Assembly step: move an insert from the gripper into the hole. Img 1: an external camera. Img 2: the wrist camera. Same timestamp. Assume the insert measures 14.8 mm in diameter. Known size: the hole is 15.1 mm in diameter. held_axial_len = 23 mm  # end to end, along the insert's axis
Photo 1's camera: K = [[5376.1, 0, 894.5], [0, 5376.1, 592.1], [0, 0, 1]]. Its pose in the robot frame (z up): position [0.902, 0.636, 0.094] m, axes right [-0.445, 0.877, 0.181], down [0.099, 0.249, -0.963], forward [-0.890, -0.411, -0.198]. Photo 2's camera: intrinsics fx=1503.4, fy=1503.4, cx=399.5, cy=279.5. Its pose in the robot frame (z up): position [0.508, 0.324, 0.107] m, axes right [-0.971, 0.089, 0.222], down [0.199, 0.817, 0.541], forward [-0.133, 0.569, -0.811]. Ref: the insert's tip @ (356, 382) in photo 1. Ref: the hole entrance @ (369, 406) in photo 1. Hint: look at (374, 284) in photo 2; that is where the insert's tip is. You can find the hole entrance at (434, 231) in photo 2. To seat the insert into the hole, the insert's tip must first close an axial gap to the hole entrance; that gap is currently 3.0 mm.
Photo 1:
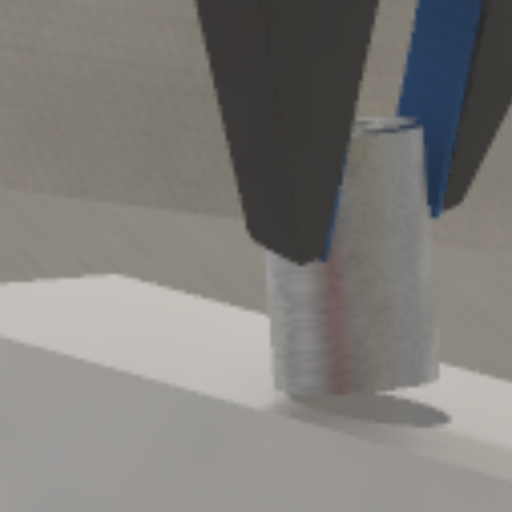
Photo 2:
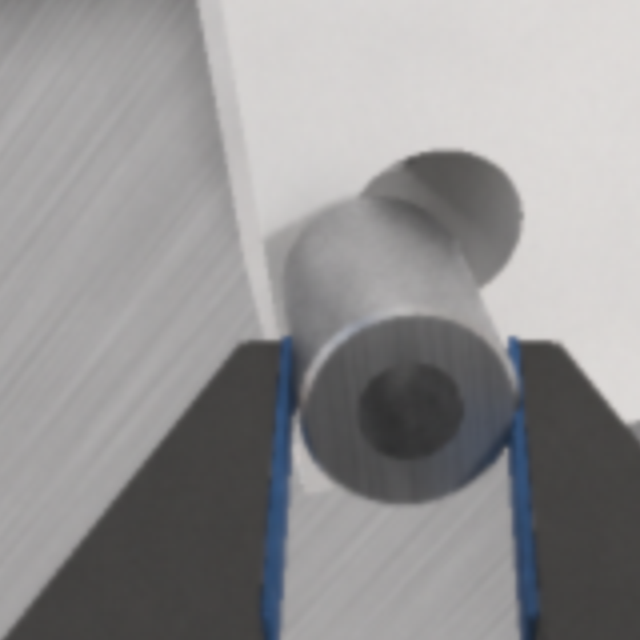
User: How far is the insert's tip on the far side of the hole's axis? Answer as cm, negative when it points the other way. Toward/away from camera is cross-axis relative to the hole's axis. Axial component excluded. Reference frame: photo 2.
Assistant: +0.04

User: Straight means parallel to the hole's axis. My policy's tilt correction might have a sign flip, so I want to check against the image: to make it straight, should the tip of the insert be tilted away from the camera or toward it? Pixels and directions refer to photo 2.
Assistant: The tip should be tilted toward the camera.

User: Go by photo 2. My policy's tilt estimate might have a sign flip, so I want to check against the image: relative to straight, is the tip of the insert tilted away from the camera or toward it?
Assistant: The tip is tilted away from the camera.
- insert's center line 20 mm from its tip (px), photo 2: (405, 392)

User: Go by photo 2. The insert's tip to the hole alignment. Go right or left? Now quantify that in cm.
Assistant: right, 0.61 cm
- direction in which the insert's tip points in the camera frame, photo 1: [0.05, 0.98, 0.17]
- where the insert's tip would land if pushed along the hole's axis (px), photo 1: (351, 415)
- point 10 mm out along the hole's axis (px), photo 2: (465, 299)
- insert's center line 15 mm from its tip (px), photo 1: (345, 215)
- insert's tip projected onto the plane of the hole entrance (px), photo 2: (366, 264)

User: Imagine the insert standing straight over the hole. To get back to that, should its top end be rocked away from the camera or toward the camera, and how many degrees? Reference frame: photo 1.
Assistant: Toward the camera, 3 degrees.

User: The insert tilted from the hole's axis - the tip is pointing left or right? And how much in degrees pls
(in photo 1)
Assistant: right, 13 degrees

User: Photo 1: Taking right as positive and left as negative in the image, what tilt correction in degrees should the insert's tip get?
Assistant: -13°
